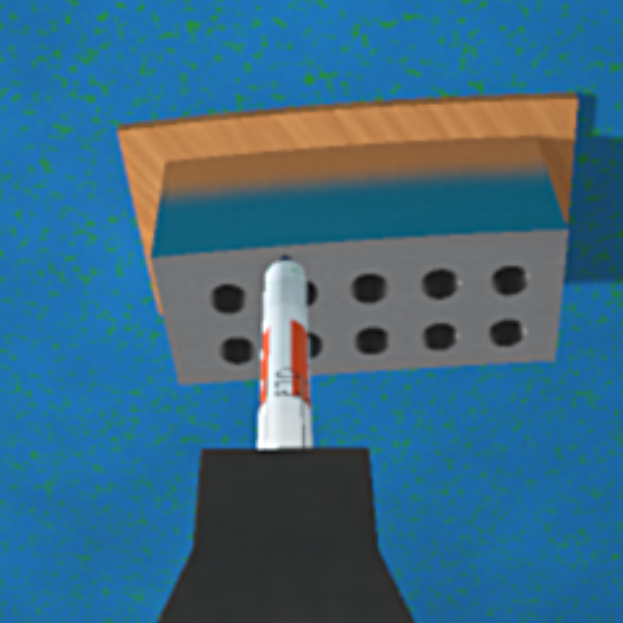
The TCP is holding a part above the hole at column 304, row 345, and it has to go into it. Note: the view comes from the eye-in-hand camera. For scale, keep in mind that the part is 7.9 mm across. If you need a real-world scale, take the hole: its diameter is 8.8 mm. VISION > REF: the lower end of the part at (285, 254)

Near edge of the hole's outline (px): (304, 331)
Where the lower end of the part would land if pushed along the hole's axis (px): (285, 236)
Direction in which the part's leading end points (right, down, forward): [0.00, -0.57, 0.82]
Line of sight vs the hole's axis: 42 degrees
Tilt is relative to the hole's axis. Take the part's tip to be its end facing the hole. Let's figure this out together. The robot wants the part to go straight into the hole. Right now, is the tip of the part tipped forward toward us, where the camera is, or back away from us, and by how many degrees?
Back away from us, 16 degrees.
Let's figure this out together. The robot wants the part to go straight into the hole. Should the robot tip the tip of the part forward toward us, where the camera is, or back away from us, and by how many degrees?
Forward toward us, 16 degrees.
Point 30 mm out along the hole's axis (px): (306, 439)
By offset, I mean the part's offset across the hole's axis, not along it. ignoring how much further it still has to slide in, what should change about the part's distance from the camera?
make it farther
